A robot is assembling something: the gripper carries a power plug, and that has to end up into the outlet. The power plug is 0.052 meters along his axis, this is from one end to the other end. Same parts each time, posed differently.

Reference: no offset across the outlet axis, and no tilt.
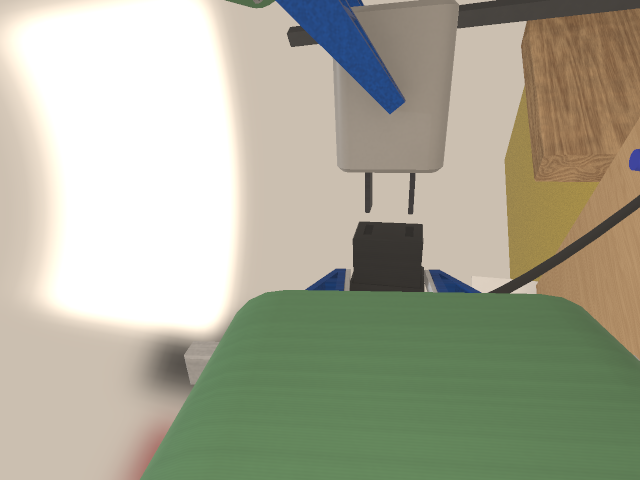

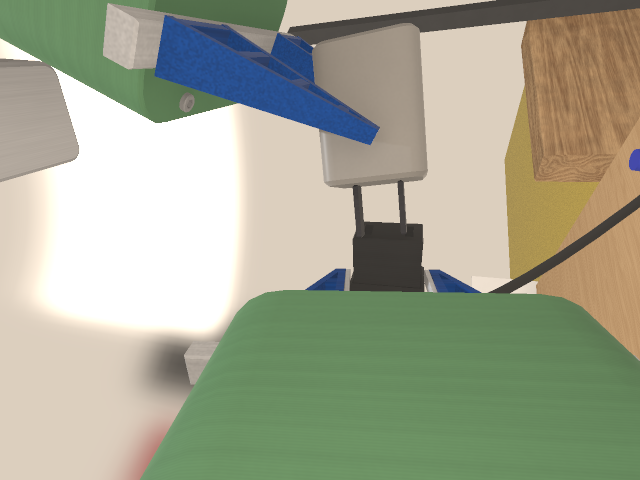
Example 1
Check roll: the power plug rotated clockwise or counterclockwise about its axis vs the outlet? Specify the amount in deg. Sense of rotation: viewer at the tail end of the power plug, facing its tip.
0°
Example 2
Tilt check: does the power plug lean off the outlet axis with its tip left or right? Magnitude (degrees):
Right, 6°
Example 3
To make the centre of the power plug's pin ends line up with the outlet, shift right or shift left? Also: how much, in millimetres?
Right, 2 mm
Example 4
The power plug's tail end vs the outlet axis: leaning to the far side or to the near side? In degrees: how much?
Far side, 21°
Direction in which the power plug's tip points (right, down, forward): [0.09, 0.99, 0.11]

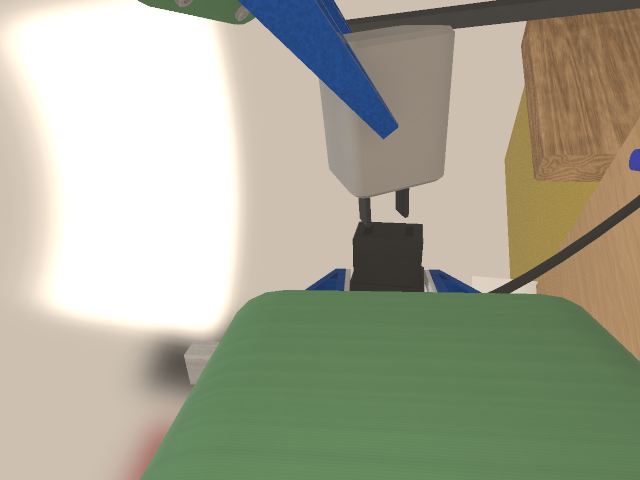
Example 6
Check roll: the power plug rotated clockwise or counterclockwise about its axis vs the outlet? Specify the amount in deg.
Counterclockwise, 29°
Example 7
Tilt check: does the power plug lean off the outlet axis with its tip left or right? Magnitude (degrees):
Right, 2°
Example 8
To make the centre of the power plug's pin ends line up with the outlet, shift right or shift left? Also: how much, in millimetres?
Right, 2 mm
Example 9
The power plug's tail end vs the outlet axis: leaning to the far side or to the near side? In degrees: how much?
Near side, 7°
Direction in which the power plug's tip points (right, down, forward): [0.12, 0.82, 0.56]

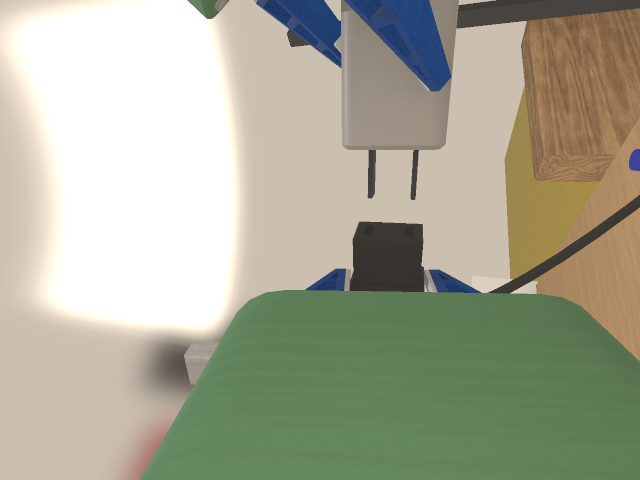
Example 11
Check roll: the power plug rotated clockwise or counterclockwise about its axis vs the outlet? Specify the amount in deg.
0°
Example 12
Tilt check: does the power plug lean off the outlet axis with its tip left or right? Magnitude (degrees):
Left, 1°
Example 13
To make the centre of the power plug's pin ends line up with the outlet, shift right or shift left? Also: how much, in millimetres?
Left, 1 mm
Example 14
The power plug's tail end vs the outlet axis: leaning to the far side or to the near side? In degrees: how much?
Far side, 7°
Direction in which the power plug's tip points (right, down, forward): [0.02, 0.94, 0.35]

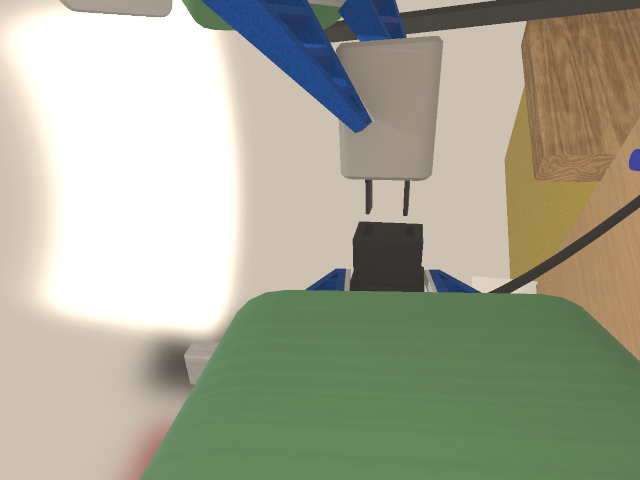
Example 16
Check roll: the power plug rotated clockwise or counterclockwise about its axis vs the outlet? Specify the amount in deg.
Clockwise, 2°
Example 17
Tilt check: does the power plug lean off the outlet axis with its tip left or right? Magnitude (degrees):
0°
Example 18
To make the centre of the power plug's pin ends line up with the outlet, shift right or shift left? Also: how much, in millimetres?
Right, 1 mm
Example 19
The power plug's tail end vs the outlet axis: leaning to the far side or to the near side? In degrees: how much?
0°
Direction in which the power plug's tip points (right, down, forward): [0.06, 0.88, 0.47]

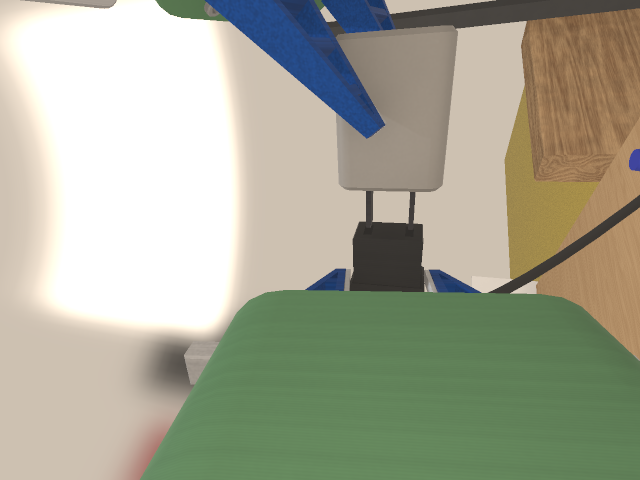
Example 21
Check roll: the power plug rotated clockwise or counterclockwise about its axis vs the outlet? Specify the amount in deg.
0°
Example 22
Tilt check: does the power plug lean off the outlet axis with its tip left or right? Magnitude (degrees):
0°
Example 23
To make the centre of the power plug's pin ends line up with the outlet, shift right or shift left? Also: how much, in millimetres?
0 mm
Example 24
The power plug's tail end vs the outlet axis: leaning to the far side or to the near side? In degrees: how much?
0°
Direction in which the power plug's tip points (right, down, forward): [0.06, 0.88, 0.47]

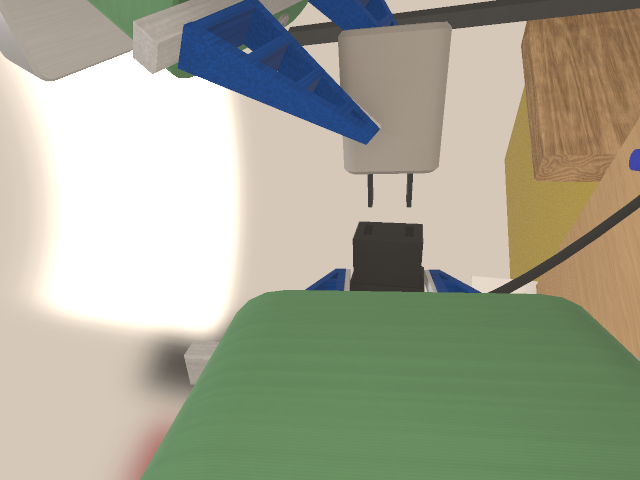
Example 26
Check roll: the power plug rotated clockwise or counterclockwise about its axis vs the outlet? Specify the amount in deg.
Counterclockwise, 4°
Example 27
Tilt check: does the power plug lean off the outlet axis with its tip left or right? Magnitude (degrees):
0°
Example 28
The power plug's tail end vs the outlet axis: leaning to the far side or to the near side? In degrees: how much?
Near side, 4°
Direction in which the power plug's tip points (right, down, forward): [0.08, 0.85, 0.52]
